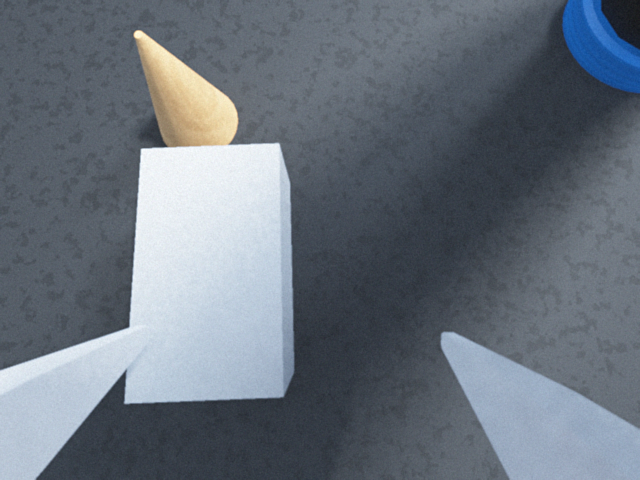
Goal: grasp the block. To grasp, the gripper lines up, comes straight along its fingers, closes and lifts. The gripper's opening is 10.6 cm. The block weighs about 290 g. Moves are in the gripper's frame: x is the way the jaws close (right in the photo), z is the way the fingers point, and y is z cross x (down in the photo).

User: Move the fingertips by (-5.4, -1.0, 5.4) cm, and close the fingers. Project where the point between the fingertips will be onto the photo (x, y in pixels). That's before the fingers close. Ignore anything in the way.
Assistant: (201, 268)

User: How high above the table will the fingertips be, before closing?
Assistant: 1.5 cm

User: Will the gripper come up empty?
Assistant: No.

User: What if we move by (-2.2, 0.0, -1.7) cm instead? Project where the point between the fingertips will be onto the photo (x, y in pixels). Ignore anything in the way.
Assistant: (220, 357)

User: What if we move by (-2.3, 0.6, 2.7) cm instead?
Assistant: (248, 319)

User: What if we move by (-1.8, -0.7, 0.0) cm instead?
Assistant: (243, 316)

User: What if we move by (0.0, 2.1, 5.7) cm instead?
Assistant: (304, 324)

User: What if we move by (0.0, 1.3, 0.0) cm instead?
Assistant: (294, 367)

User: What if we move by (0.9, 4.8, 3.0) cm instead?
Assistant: (319, 403)
